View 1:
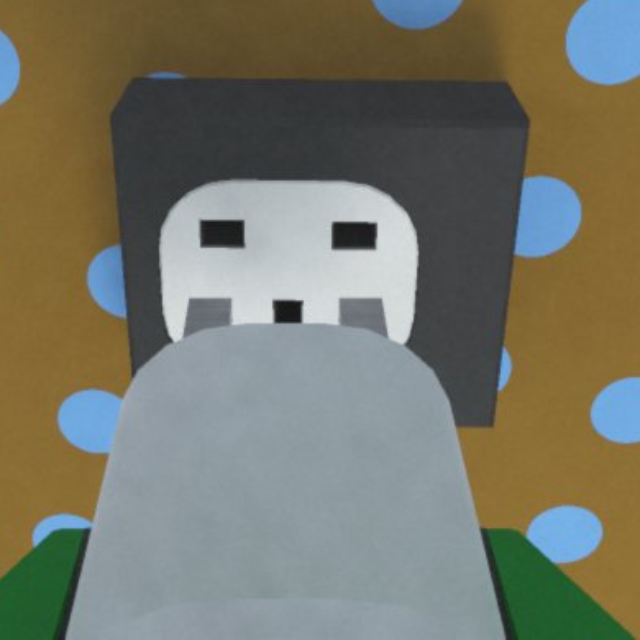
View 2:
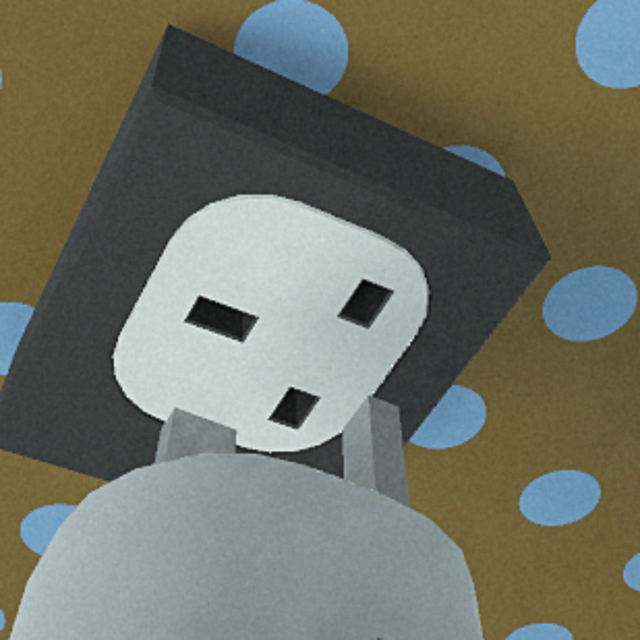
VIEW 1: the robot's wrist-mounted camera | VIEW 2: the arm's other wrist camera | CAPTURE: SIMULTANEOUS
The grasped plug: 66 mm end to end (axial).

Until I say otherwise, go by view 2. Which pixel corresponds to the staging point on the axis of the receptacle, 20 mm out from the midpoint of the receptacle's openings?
(271, 448)

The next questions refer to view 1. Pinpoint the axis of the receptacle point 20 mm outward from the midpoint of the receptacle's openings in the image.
(283, 348)

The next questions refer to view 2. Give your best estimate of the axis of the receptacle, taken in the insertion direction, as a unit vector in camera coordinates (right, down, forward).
[-0.05, -0.48, 0.88]

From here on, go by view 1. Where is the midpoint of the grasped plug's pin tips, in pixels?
(285, 359)

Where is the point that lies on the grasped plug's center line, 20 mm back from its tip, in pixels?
(285, 447)

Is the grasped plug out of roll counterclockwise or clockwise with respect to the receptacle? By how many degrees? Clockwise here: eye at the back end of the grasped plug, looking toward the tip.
0°

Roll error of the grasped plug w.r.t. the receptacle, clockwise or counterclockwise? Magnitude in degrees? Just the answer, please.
0°

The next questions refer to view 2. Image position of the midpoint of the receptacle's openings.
(269, 336)

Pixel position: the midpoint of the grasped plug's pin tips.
(256, 446)

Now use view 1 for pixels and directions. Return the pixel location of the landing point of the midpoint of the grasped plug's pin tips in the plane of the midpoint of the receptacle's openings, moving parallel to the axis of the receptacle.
(289, 294)

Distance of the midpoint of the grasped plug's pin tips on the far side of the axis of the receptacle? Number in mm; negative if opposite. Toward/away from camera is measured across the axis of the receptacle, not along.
1.8

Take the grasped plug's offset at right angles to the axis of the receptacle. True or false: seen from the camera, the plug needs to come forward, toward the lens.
True

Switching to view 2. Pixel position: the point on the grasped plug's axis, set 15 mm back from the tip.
(248, 559)

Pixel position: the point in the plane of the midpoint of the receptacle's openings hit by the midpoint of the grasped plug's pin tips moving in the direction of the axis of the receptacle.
(257, 333)

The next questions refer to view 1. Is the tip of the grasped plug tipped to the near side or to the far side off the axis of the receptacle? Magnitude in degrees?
2° to the near side

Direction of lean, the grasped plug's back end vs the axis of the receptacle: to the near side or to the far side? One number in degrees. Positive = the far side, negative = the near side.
2

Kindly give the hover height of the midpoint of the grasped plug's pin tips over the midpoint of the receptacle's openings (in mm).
20.2

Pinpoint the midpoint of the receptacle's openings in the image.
(288, 285)

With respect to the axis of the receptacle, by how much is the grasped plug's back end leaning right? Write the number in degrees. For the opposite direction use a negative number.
2

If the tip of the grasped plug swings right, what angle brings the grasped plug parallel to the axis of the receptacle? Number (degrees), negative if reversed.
2
